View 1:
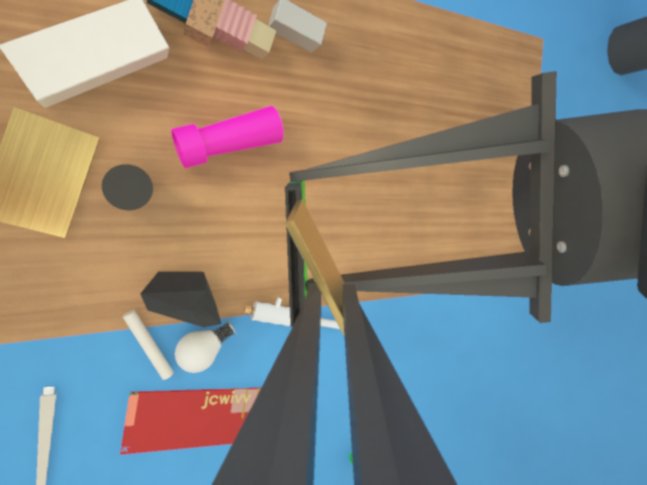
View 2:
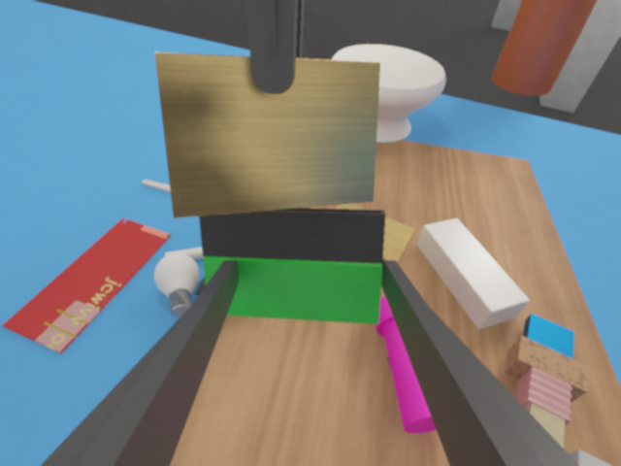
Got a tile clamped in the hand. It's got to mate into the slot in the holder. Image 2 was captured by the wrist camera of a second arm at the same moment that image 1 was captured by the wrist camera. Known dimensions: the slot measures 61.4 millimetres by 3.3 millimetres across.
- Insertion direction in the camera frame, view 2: [0.00, 0.96, 0.29]
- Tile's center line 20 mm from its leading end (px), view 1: (331, 281)
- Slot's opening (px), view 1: (294, 260)
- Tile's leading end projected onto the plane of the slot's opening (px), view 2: (281, 222)

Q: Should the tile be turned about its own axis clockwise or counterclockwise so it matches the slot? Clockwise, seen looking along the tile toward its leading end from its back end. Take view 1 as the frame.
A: Clockwise

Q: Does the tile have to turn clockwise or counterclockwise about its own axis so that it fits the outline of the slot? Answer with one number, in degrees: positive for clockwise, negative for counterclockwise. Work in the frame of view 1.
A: 25

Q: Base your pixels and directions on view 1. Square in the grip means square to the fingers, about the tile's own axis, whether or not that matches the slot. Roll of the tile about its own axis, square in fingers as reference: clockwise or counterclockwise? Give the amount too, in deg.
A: Counterclockwise, 25 degrees
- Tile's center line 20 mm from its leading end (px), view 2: (279, 140)
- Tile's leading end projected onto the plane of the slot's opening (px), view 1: (331, 260)
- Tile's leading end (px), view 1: (331, 264)
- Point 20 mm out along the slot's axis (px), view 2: (289, 150)
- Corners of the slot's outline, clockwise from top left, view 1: (287, 190), (295, 190), (300, 324), (292, 324)
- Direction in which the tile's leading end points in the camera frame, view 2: [0.00, 0.96, 0.29]
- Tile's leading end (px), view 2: (280, 208)

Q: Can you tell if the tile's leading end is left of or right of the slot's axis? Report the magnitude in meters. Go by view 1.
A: Right, 0.016 m

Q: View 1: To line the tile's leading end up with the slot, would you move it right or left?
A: Left
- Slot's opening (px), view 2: (290, 209)
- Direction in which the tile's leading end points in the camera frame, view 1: [0.02, -0.25, 0.97]
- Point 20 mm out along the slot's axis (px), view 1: (289, 276)

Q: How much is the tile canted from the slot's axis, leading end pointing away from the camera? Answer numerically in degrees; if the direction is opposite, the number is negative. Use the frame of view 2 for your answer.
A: 0
